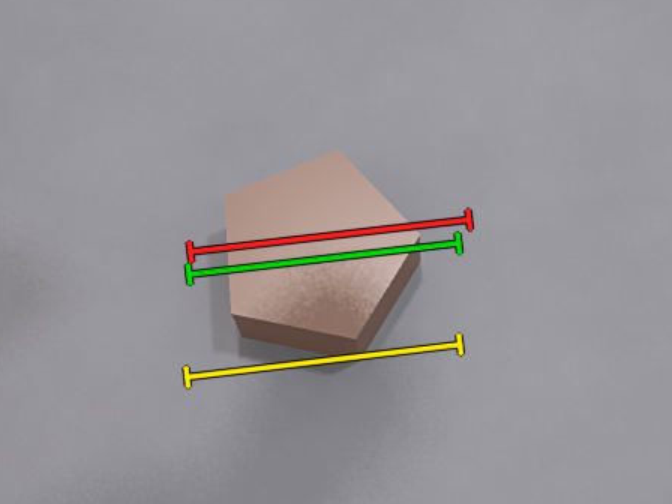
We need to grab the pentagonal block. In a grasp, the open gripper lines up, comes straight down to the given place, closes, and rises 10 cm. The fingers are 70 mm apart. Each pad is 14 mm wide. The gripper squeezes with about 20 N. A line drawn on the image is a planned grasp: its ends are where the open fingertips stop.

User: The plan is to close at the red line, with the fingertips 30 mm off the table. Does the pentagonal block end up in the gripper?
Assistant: No
